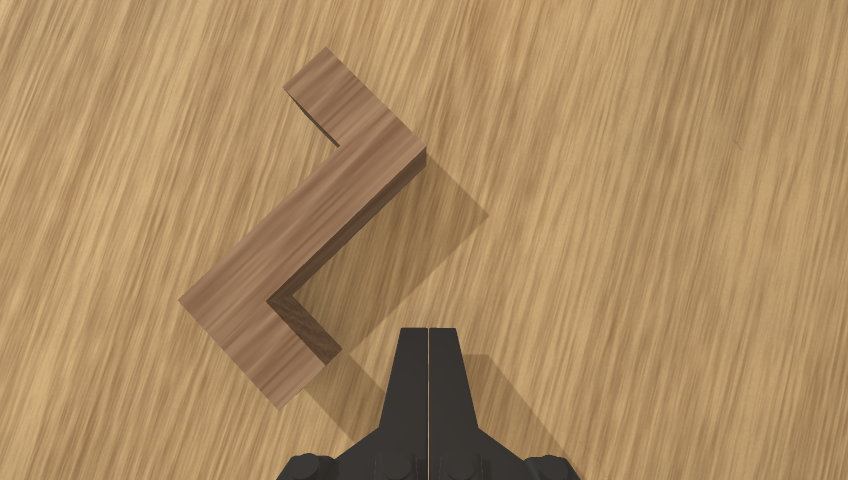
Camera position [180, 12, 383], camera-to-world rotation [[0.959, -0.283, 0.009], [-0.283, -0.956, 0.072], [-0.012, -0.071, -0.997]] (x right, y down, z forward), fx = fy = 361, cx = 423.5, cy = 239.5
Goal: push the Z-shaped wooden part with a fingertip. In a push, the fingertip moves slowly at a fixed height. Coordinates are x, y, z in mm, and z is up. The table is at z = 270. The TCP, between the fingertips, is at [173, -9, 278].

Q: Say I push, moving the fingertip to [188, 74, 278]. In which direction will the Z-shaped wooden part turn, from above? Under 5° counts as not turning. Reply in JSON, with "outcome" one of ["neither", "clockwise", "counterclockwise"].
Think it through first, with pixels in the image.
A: The push goes from [428, 343] to [395, 59].
In the image, it goes mostly up.
The center of mass is at [314, 226].
The push's line passes right of the center of mass.
Pushing up, right of the center of mass, turns it counterclockwise.
Answer: {"outcome": "counterclockwise"}
